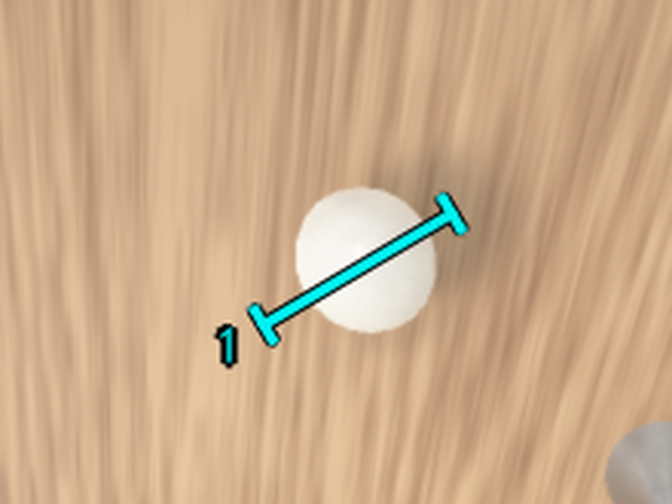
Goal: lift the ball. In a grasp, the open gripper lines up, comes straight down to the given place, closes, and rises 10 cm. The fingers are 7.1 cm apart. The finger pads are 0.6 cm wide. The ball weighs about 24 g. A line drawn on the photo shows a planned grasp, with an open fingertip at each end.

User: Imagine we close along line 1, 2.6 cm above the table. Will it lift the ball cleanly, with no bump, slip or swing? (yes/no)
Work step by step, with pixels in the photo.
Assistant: Open fingertips: (263, 325) and (451, 213)
Way in: clear.
The fingers overlap it by 1.6 cm from their tips.
Width at the pads: 4.0 cm
Once gripped, the pads press on it about 10° from head-on.
Weight: about 24 g
Center of mass: (367, 261), 0.1 cm horizontally from the middle of where it's gripped
The pads can hold that.
Answer: yes
